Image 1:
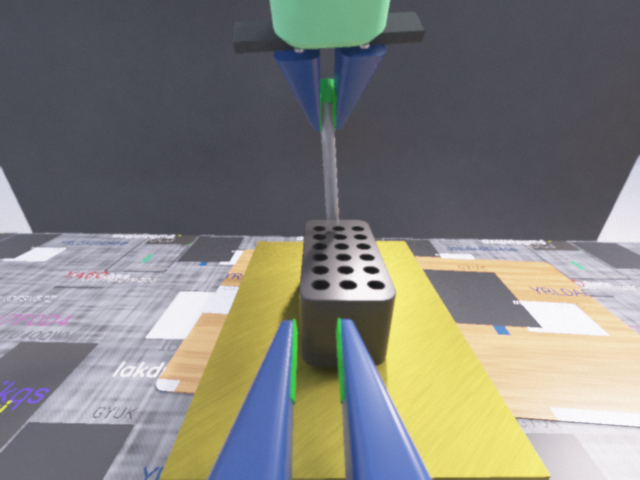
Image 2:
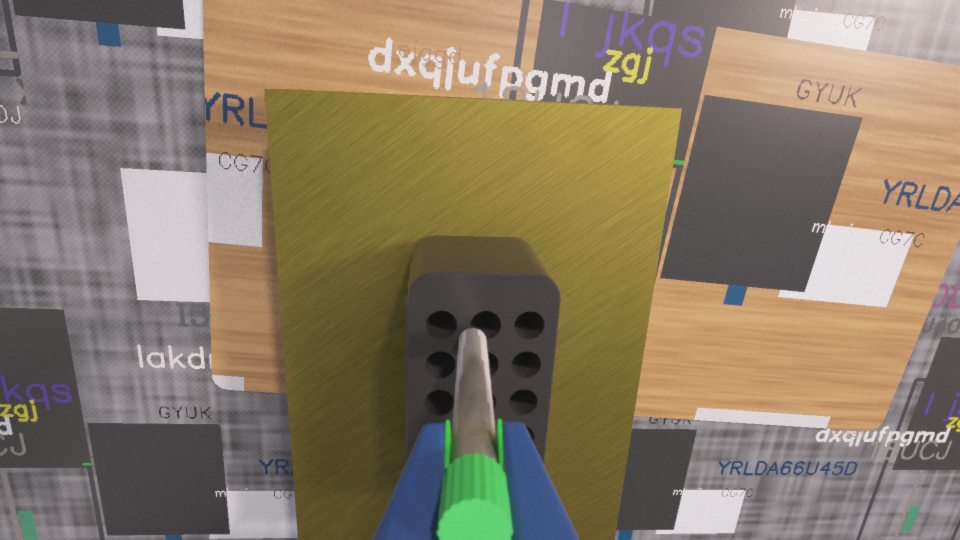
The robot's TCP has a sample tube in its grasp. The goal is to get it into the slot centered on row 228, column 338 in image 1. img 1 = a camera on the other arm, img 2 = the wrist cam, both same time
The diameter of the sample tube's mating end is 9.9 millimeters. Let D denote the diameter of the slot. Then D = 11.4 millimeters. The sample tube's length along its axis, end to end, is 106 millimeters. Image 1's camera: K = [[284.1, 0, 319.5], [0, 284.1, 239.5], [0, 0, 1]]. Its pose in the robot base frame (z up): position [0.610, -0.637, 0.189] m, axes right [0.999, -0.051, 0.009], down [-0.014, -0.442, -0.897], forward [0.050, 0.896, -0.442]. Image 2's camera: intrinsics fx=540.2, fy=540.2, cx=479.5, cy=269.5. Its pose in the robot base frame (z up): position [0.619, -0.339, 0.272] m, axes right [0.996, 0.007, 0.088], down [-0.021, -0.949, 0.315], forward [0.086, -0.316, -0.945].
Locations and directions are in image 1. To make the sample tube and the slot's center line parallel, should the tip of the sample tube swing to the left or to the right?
left
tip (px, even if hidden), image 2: [472, 340]
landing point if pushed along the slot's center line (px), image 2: [471, 334]
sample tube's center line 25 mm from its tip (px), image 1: [331, 194]
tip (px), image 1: [333, 224]
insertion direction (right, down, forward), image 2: [-0.09, -0.32, 0.94]
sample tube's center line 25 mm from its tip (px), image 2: [472, 364]

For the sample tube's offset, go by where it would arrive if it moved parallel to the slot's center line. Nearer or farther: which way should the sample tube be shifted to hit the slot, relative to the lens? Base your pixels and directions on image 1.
Farther

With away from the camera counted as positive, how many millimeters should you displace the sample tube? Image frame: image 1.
4.2 mm
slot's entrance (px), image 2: [485, 325]
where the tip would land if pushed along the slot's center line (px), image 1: [332, 230]

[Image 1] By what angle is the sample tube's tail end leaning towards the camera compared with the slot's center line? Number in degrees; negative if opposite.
-8
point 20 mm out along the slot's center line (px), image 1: [339, 206]
